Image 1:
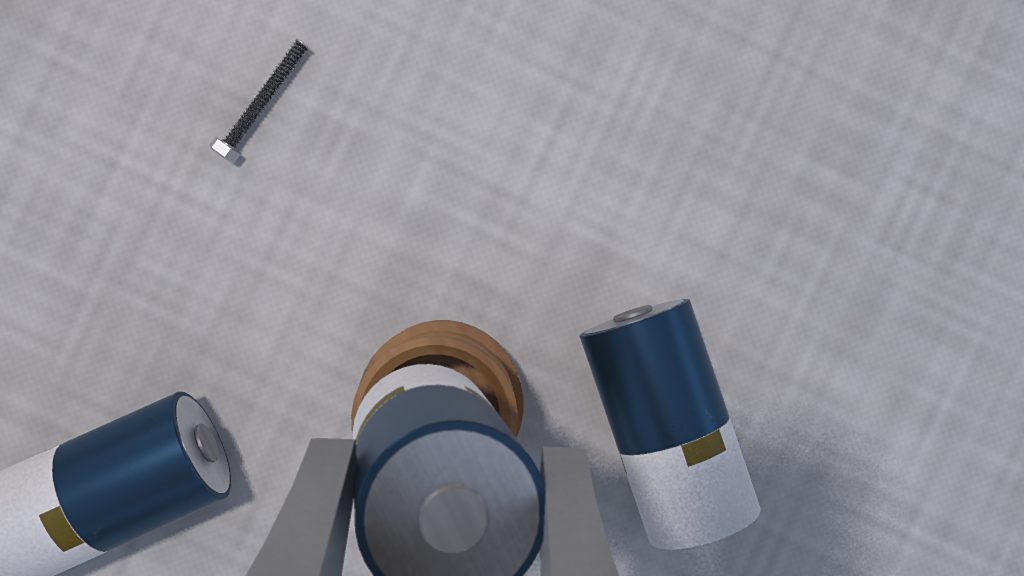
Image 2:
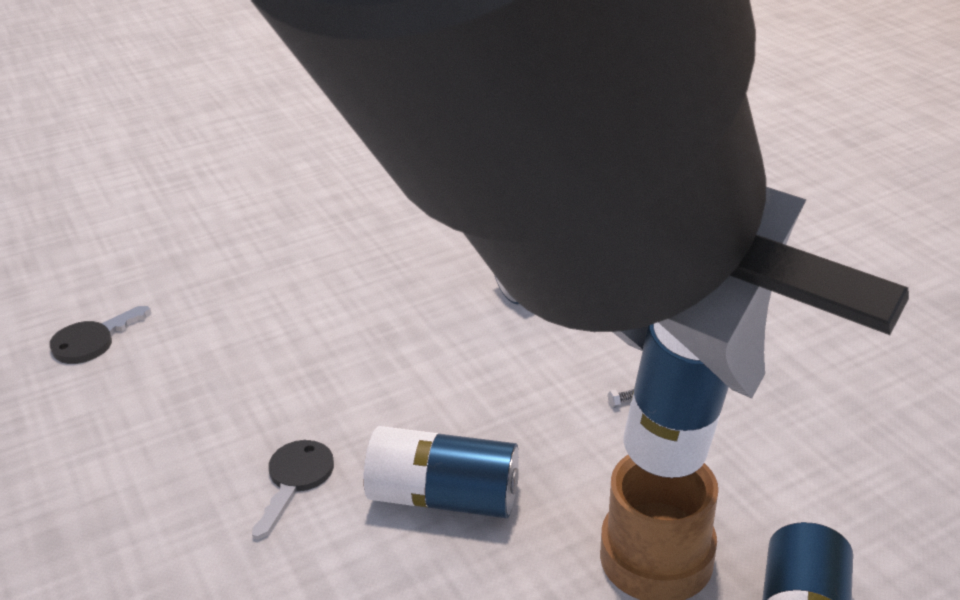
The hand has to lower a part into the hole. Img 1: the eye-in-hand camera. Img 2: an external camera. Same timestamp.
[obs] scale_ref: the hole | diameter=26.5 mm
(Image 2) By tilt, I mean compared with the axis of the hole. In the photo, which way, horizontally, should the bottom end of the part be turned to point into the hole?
Right
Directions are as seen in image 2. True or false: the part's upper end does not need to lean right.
true
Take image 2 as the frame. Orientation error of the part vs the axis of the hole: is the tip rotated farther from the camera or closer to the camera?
Farther
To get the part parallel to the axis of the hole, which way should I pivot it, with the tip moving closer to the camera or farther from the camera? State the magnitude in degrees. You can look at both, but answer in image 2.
6.6° closer
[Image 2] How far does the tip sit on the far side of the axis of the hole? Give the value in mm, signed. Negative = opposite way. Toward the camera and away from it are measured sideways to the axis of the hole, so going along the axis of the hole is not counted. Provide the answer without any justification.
0
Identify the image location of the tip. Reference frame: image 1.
[424, 433]
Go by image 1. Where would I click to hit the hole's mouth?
[434, 420]
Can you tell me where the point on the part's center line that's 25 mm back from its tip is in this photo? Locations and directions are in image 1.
[436, 468]
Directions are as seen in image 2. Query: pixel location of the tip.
[665, 443]
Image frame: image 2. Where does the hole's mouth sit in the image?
[664, 484]
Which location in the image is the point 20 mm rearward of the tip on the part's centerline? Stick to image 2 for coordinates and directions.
[676, 400]
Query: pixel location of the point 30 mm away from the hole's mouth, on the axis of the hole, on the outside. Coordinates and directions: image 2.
[671, 413]
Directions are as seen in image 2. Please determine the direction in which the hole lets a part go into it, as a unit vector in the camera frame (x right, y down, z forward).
[0.02, 0.81, 0.59]
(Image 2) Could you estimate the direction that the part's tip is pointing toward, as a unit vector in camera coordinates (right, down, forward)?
[-0.05, 0.72, 0.69]
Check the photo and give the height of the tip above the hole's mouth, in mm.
17
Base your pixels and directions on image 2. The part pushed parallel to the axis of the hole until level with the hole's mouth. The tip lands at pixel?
[661, 482]
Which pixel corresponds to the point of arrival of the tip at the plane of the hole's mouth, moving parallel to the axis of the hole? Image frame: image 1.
[429, 420]
